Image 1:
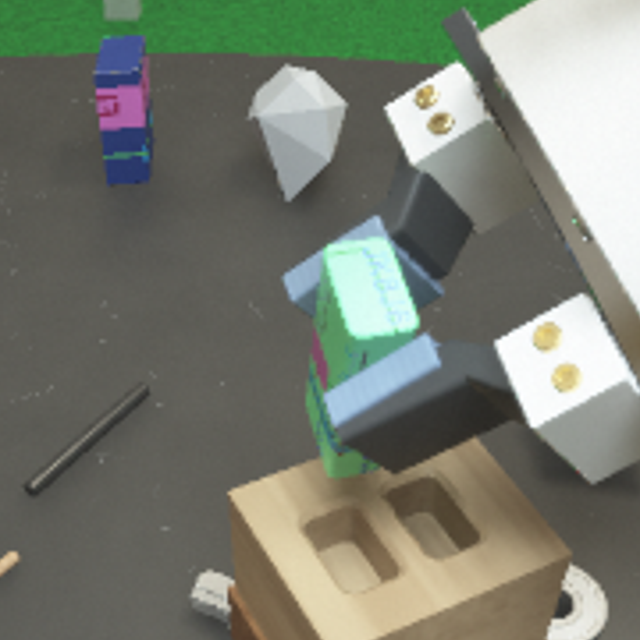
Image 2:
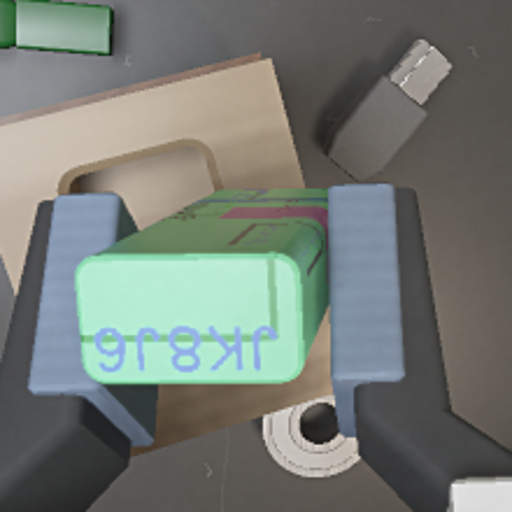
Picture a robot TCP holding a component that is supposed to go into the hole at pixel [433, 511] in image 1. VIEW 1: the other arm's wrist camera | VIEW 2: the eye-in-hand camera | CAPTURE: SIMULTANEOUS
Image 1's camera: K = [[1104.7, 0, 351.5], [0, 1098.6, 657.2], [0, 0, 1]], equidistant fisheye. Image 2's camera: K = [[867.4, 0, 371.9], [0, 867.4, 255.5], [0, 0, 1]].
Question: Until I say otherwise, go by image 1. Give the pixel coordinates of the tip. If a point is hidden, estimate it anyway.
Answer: (343, 433)
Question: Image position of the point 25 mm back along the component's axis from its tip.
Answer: (355, 367)
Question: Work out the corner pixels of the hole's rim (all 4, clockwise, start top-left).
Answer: (381, 488), (433, 468), (486, 536), (433, 557)
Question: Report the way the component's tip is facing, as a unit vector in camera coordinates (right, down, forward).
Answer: [-0.09, 0.32, 0.94]
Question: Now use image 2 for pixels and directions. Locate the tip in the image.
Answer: (278, 229)
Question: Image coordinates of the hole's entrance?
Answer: (181, 318)
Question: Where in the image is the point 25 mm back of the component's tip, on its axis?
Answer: (244, 263)
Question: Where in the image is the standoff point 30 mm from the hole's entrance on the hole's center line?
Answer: (180, 379)
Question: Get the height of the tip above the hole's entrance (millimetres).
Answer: 12
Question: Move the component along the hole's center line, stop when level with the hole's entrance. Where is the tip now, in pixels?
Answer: (270, 216)
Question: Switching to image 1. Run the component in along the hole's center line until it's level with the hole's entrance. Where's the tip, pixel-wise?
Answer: (342, 474)
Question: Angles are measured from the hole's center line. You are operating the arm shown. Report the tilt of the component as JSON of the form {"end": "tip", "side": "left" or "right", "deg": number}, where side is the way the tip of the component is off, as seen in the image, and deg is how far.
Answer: {"end": "tip", "side": "left", "deg": 5}
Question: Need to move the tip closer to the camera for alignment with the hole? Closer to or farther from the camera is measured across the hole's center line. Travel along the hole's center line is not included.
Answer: yes
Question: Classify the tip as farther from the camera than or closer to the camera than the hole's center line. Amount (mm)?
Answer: 9 mm farther
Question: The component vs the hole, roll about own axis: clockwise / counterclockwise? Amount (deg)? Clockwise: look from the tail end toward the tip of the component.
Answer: 13° clockwise
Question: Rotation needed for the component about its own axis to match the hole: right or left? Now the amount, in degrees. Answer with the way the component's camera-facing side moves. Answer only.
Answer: 13° right
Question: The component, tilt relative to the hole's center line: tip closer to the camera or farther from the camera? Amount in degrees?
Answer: 14° farther
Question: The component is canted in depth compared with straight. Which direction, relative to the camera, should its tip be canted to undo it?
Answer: Toward the camera
